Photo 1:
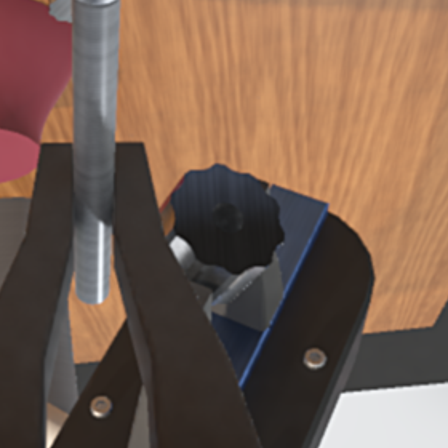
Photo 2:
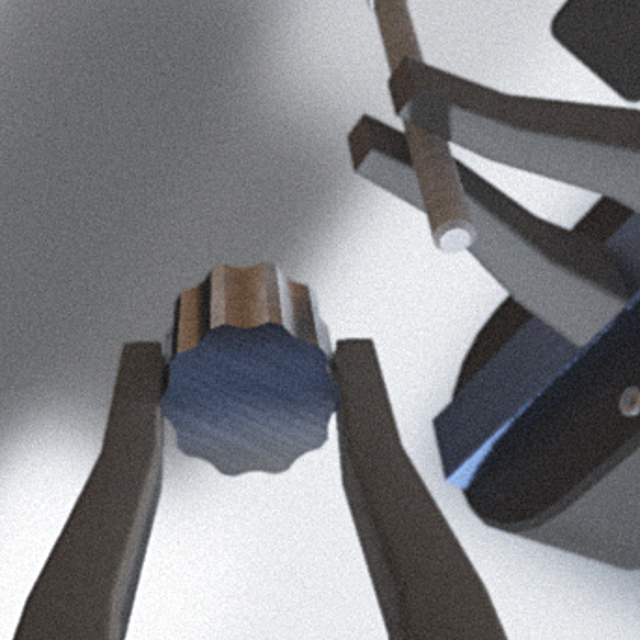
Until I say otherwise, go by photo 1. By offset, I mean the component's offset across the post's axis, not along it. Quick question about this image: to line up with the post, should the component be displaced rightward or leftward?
It should be displaced leftward.
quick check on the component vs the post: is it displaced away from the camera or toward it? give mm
away from the camera, 21.8 mm
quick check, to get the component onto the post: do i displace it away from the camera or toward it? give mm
toward the camera, 21.8 mm
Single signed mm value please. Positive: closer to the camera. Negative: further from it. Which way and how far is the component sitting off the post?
-21.8
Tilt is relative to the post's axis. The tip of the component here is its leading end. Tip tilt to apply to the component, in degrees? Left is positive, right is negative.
+16°
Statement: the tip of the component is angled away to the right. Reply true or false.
true
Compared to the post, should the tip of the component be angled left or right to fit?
Left.
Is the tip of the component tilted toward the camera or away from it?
toward
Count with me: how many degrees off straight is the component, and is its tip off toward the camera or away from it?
8 degrees, toward the camera.
